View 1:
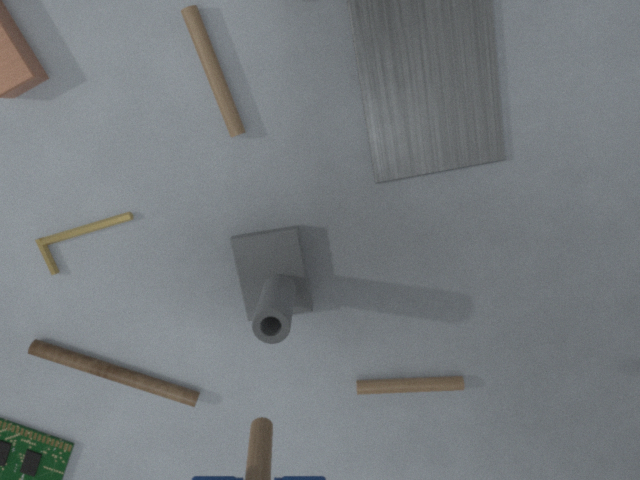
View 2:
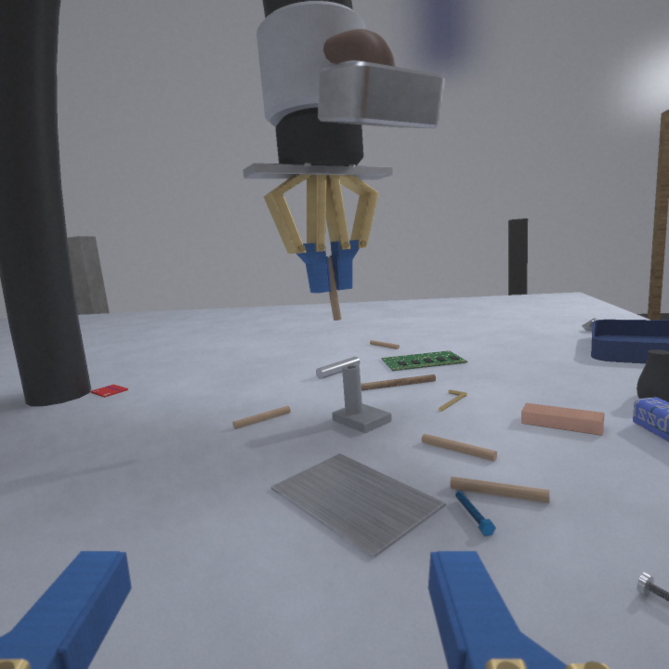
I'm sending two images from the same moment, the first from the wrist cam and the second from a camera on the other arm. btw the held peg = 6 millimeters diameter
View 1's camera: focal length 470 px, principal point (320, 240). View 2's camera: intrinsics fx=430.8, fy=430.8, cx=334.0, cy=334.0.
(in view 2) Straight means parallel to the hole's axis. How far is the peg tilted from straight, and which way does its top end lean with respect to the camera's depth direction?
2 degrees, top end away from the camera
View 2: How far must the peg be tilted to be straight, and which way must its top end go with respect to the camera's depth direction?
2 degrees, top end toward the camera
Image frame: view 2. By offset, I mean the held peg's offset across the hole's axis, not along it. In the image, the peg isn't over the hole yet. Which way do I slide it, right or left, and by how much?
Right, 7.0 mm
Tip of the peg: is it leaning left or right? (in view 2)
Right.
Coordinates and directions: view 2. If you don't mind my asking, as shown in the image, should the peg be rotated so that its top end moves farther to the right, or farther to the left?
Its top end should move 5° farther to the right.
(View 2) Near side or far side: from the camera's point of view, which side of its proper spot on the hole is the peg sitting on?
Far side
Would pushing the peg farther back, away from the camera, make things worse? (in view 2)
Yes
